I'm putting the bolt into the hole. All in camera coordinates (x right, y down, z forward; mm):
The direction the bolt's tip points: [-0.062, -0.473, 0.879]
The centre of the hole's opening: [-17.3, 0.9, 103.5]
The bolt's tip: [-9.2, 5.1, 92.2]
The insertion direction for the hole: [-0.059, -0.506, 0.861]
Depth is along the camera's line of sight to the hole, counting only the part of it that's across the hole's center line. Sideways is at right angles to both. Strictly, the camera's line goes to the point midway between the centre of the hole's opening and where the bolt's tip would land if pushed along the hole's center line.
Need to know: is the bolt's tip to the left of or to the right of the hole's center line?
Right
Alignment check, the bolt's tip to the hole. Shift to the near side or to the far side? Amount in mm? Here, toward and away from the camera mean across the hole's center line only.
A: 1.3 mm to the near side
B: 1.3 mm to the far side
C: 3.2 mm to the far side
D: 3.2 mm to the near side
C
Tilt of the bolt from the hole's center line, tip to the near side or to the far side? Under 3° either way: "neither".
neither
